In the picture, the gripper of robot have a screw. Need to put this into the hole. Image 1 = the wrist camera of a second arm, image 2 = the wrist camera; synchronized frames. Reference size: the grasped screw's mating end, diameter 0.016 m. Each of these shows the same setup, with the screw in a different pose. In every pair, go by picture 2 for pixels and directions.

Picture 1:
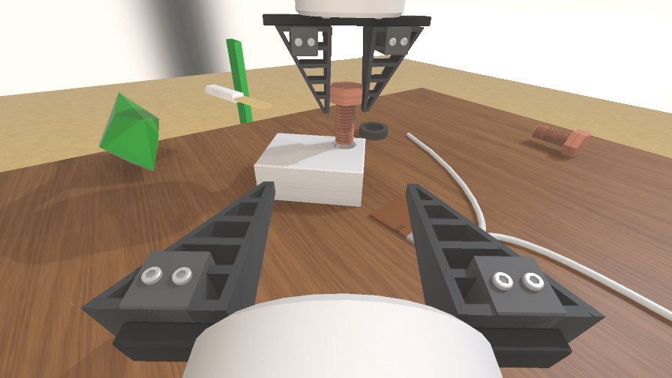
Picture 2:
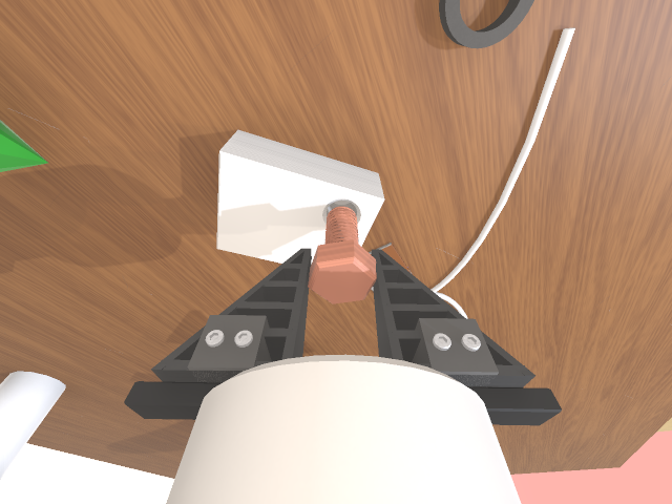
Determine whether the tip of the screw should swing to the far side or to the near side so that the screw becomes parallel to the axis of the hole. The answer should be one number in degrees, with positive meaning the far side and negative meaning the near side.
0
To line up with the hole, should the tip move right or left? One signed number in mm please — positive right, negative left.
0.0
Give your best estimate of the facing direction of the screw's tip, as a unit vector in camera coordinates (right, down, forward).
[0.01, -0.66, 0.75]

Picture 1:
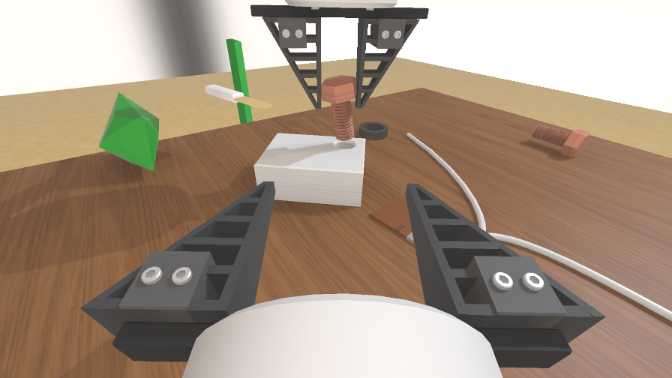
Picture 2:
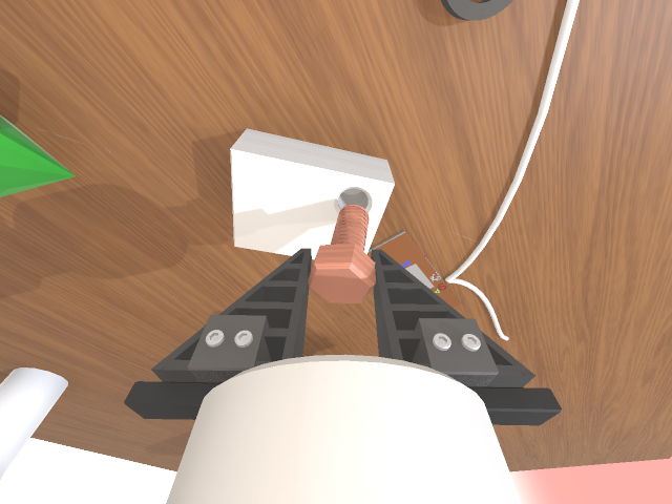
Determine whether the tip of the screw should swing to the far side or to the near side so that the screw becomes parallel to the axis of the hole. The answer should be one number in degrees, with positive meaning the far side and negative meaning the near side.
3
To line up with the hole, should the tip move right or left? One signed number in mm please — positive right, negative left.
0.0
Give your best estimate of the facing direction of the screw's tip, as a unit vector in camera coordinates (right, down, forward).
[0.17, -0.71, 0.69]

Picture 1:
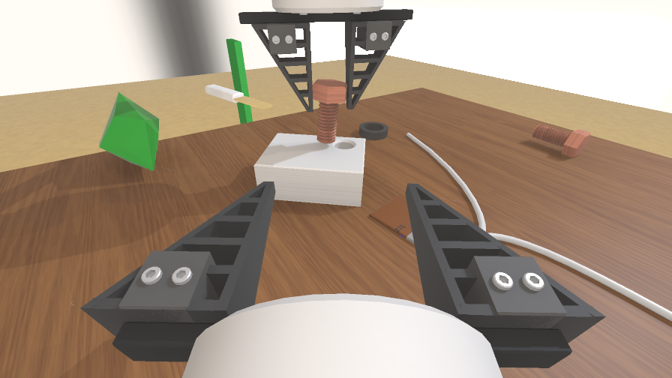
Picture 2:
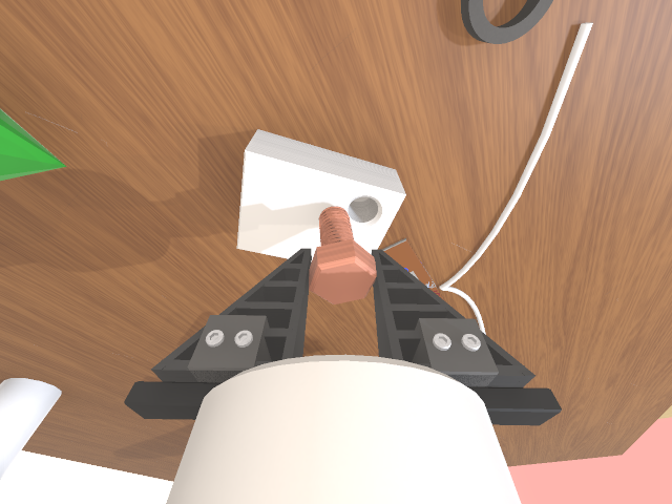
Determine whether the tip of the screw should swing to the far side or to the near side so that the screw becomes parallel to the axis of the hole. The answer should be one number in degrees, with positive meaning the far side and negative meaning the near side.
1
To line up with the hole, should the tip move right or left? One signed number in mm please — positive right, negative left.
15.7
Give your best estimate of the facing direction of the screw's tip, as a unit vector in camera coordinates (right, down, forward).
[-0.09, -0.66, 0.74]
